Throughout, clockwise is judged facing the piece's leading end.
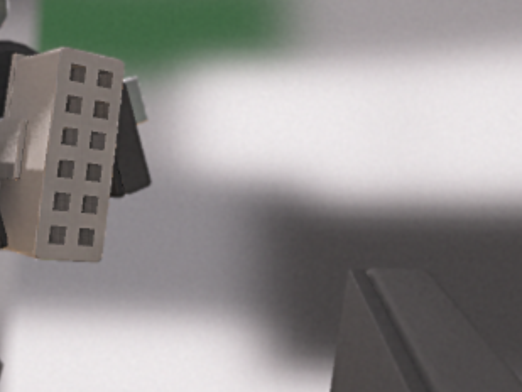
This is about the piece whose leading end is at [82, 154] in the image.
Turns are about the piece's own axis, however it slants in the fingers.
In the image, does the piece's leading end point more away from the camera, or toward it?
toward
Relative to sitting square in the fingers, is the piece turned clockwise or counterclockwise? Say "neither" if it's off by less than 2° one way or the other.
clockwise
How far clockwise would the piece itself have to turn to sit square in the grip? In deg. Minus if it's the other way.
-25
